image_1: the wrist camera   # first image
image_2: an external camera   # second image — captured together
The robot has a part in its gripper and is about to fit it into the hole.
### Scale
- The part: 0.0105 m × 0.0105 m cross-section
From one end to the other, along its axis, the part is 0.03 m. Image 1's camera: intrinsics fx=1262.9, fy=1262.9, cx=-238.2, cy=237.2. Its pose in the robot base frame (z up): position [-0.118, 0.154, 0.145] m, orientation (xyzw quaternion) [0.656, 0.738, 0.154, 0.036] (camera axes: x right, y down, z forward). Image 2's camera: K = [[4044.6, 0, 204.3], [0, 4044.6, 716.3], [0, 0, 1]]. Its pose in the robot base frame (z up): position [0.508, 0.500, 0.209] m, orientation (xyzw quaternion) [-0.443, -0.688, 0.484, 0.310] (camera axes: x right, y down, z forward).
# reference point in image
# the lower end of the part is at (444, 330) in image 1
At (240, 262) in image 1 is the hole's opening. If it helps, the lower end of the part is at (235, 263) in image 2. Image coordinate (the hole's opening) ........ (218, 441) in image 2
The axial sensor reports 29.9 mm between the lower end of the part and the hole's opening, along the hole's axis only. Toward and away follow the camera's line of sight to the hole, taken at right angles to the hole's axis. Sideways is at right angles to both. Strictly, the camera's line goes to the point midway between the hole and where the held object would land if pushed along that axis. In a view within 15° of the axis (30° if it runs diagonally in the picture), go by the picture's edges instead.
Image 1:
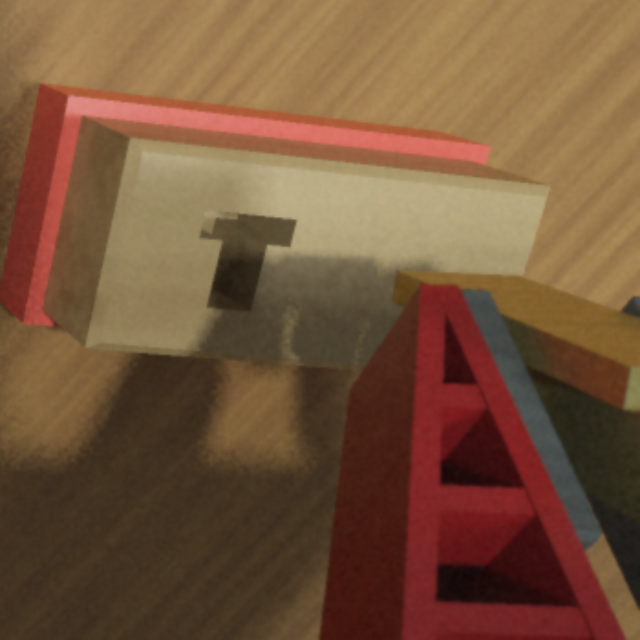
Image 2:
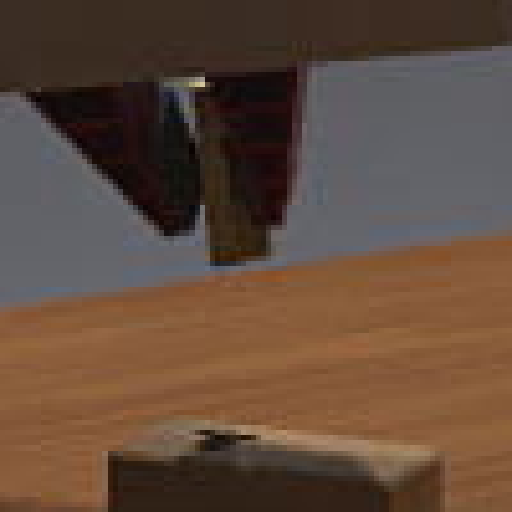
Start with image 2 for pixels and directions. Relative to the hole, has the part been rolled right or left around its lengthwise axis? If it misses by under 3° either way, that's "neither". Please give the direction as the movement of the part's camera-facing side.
Right
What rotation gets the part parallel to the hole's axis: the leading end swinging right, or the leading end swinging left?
Left
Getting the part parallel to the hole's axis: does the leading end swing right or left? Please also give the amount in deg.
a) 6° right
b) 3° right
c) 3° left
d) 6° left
d
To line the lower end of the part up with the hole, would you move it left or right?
Left
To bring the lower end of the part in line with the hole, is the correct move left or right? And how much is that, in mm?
Left, 3 mm
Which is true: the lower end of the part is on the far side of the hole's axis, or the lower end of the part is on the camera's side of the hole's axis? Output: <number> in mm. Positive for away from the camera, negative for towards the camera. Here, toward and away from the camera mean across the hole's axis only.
2
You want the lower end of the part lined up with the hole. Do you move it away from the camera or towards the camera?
Towards
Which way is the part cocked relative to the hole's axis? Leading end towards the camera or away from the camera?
Towards
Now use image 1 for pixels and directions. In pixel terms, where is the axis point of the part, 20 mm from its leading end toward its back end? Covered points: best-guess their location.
(597, 402)
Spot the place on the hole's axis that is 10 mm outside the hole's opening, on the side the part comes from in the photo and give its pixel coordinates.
(290, 291)
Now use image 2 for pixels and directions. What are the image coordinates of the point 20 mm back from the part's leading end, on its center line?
(222, 142)
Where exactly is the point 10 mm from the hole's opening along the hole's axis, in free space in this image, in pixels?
(218, 383)
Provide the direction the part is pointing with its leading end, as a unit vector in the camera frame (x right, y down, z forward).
[0.11, 0.97, 0.20]
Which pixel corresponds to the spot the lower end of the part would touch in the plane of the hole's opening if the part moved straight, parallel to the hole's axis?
(235, 437)
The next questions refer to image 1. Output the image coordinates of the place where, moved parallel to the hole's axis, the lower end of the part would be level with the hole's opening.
(261, 235)
